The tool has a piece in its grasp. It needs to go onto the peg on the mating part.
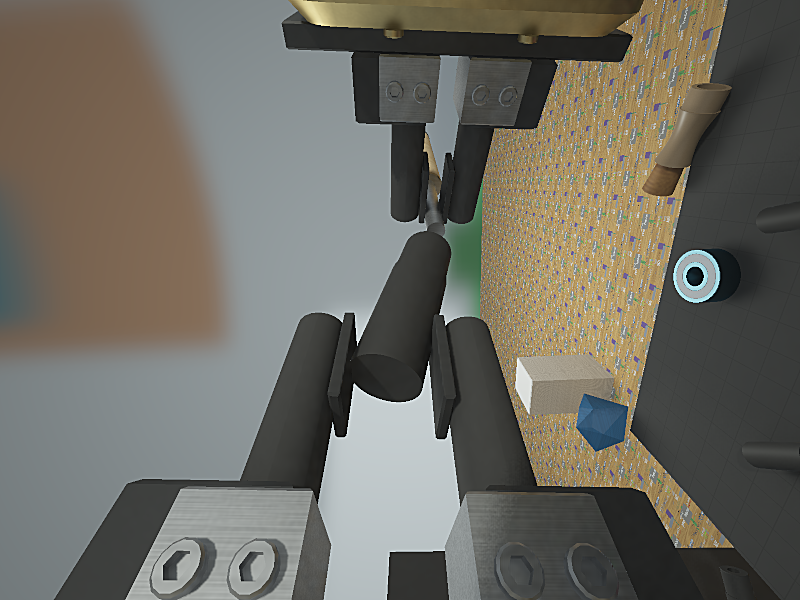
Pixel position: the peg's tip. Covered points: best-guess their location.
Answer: (435, 231)

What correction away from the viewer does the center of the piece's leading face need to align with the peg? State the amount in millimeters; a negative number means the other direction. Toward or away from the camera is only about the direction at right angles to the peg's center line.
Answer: -0.4

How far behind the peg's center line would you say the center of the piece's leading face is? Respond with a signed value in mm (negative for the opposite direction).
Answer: 0.4

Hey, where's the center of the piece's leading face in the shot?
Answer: (427, 251)

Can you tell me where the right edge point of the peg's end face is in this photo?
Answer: (445, 229)

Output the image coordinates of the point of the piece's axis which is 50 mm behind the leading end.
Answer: (389, 365)

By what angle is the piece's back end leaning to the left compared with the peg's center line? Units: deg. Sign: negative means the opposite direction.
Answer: 14

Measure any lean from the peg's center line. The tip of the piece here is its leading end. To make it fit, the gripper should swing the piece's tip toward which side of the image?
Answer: Left

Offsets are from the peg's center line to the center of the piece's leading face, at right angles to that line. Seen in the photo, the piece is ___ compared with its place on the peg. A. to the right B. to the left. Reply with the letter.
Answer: B

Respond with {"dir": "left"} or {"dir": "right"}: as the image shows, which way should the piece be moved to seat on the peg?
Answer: {"dir": "right"}

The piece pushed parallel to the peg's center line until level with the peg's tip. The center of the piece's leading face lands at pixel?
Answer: (425, 233)

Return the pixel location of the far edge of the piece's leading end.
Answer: (431, 271)

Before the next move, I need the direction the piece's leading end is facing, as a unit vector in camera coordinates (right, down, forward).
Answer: [0.24, -0.64, 0.73]

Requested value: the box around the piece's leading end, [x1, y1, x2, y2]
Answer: [405, 230, 451, 271]
